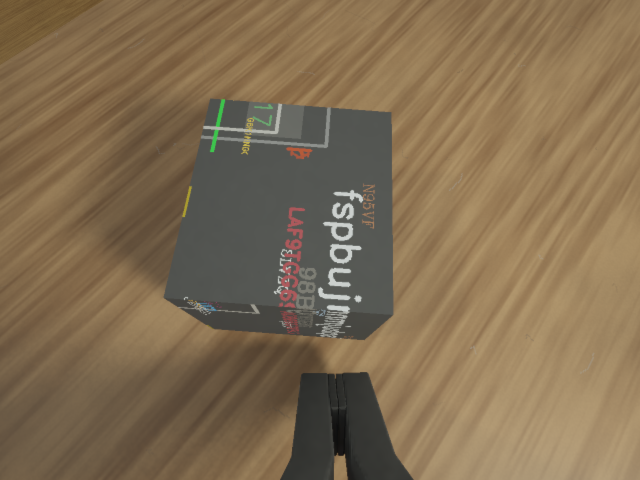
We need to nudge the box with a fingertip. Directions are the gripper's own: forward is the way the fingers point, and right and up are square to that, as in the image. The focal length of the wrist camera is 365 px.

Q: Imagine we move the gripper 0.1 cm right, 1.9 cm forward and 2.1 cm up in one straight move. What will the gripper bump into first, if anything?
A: The box

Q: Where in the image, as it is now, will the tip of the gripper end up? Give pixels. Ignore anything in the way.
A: (335, 311)

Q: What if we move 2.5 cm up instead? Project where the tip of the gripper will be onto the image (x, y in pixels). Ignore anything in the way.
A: (336, 332)
